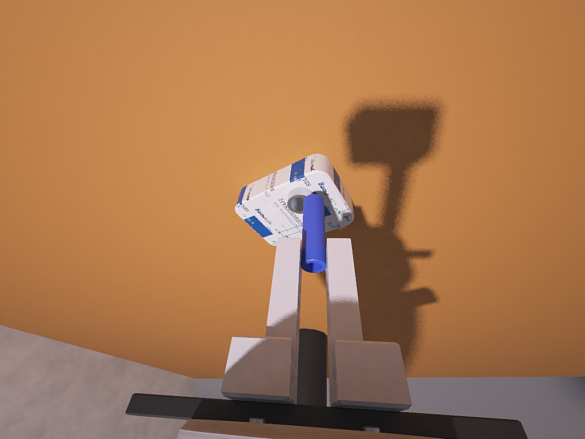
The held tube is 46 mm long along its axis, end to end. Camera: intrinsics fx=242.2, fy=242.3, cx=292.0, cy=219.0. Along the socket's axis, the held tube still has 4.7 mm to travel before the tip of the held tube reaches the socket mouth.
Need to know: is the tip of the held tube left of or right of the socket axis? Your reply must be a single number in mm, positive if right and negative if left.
+8.4
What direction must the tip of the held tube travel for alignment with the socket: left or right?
left
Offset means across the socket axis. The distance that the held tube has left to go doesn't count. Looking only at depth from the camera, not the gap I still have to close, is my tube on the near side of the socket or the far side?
It's on the near side.
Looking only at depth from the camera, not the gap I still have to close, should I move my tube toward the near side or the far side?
Toward the far side.
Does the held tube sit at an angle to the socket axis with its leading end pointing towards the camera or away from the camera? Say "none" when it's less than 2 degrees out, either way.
none
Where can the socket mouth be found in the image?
(300, 204)
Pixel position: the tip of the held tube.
(313, 201)
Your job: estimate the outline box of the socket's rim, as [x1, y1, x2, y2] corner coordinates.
[290, 197, 310, 211]
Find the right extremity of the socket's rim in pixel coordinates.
(310, 205)
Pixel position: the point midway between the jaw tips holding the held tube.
(313, 250)
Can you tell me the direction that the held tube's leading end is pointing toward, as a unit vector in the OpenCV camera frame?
[0.06, -0.75, 0.66]
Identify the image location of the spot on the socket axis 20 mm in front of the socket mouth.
(298, 227)
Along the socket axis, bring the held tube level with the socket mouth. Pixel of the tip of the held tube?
(313, 196)
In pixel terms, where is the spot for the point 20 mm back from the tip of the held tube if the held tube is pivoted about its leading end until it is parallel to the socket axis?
(313, 226)
